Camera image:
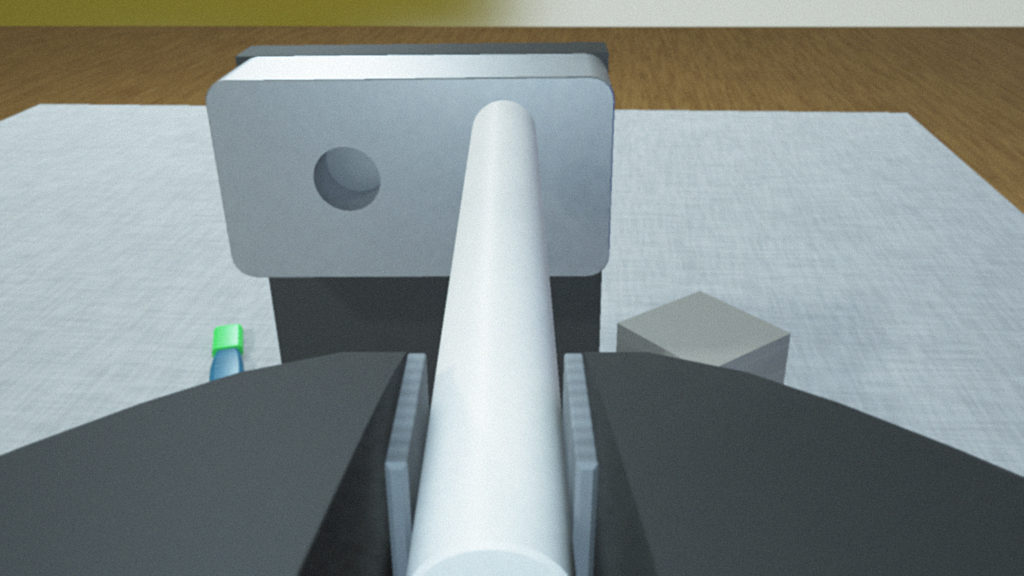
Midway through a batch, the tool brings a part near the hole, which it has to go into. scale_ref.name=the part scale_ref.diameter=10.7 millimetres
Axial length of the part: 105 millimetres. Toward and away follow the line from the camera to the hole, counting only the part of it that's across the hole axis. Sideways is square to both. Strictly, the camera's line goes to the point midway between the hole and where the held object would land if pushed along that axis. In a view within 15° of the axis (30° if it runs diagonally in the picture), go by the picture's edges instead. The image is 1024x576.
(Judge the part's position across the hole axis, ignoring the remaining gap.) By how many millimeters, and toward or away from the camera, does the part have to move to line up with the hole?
25 mm away from the camera.

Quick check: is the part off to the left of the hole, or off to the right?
It's off to the right.
